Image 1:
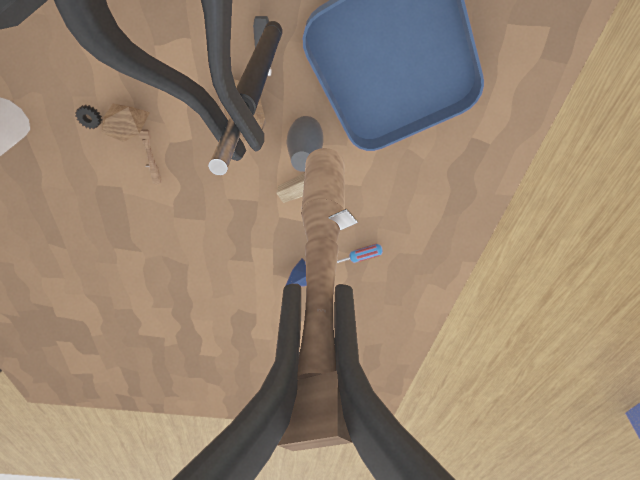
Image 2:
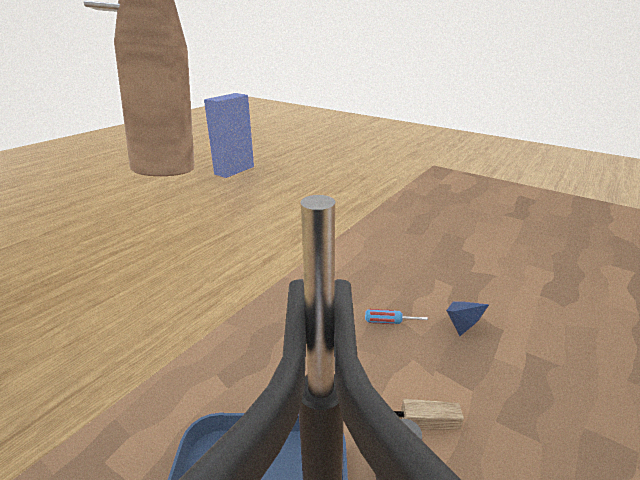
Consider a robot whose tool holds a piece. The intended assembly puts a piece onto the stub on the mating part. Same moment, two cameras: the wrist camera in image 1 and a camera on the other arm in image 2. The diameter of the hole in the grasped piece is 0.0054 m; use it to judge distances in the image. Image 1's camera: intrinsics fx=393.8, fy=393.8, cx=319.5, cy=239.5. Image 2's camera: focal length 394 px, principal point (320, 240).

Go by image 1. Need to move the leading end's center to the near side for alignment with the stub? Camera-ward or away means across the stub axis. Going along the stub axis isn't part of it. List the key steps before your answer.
Image 1: leading end at (325, 163), stub at (218, 167)
Image 2: leading end at (163, 168), stub at (317, 201)
Let g be the gap along the axis, d the offset away from image 1's camera, and s the offset to the right in image 1
s ≈ 27.4 mm
In image 1 it looks -12.1 mm out along the axis: 0.56 g + 0.81 d - 0.18 s = -12.1
In image 2 it looks 6.0 mm out along the axis: 0.91 g + 0.3 d + 0.3 s = 6.0
Solving: g = 0.6 mm, d = -9.3 mm
=> No
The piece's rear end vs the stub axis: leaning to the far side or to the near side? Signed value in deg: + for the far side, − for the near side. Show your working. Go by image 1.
If it were straight, the piece would be seen about 30° from end-on
It's seen about 38° from end-on
Its rear end leans 38 - 30 = 8° to the far side, so its leading end points to the near side
=> 8
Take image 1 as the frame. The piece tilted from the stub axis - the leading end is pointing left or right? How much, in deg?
Left, 1°
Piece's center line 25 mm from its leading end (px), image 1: (322, 234)
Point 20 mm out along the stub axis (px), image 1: (199, 212)
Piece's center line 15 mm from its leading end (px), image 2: (154, 73)
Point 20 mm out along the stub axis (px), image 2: (315, 47)
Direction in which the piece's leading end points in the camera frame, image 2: [-0.07, 0.91, 0.40]
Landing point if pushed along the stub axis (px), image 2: (164, 173)
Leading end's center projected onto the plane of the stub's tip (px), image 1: (325, 161)
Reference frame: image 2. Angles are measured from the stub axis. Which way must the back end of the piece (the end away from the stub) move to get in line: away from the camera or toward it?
Toward it
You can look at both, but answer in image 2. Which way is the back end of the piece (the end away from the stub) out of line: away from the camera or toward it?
Away from the camera
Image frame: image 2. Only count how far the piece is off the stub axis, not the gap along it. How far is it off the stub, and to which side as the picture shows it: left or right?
22.8 mm to the left
